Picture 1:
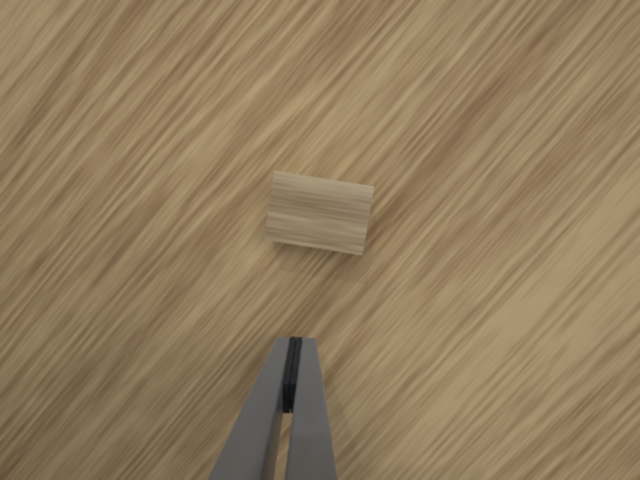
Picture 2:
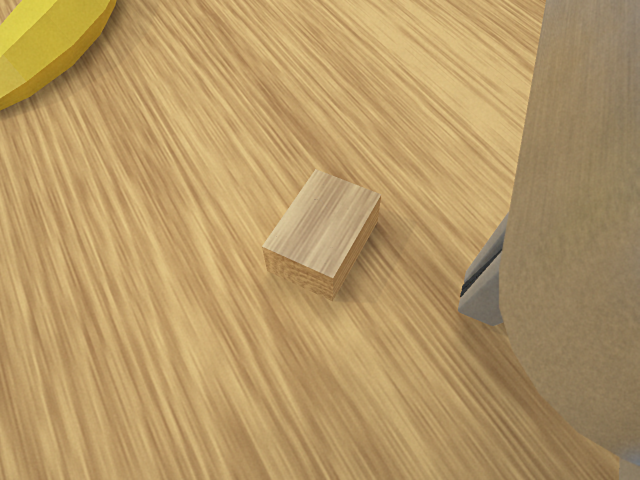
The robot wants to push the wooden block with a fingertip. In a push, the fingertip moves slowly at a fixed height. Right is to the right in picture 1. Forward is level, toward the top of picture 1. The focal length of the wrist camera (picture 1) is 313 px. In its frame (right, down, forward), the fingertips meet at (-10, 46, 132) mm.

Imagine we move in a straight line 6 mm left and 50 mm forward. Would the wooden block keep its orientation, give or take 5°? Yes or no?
No
